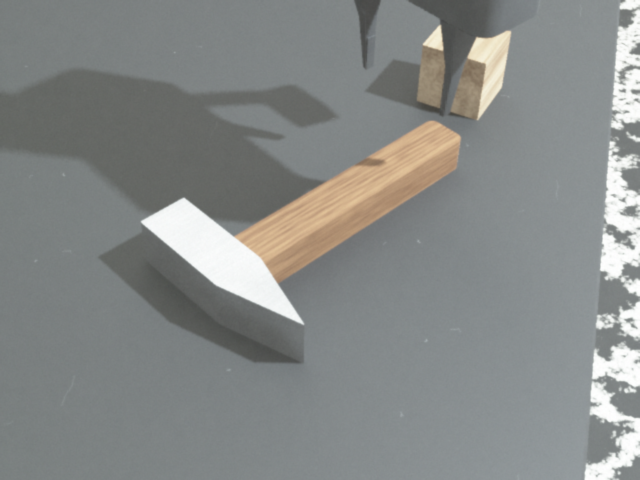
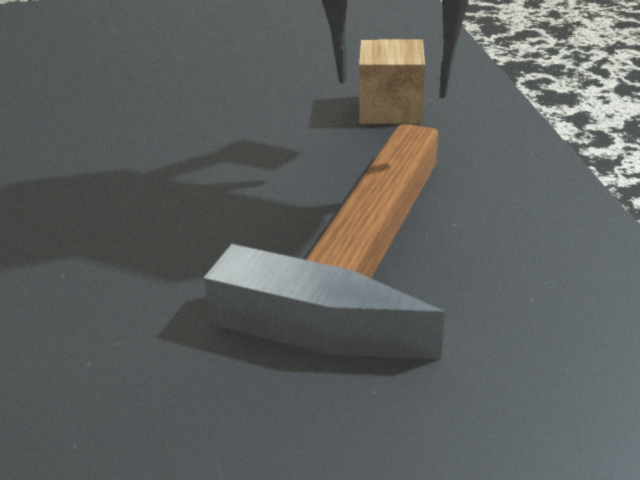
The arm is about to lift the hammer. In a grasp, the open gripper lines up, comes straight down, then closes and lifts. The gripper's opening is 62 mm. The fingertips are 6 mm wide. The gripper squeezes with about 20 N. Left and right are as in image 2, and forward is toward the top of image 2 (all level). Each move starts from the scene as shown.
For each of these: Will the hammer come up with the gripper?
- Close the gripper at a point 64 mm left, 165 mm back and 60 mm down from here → No
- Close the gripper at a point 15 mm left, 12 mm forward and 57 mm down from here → No
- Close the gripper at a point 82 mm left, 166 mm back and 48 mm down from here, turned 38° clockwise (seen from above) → No
